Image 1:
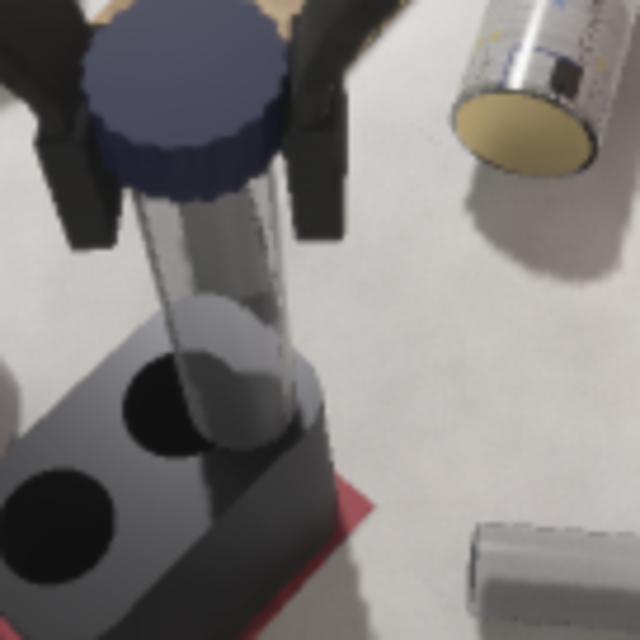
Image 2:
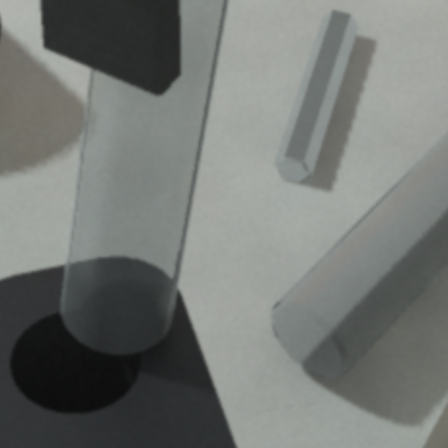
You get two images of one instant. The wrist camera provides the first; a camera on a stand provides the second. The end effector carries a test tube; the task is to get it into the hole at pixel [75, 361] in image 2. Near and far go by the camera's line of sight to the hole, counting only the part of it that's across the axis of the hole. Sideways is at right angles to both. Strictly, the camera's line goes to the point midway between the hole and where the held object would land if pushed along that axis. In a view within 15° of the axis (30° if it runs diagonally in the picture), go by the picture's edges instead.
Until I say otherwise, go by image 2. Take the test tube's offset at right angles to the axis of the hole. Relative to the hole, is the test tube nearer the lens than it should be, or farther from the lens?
Farther
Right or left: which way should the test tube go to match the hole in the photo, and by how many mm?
Left, 6.7 mm
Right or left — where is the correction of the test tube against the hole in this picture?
Left
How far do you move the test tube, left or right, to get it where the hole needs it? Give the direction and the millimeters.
6.7 mm left
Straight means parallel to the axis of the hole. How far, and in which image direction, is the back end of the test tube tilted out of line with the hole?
5.7° to the right
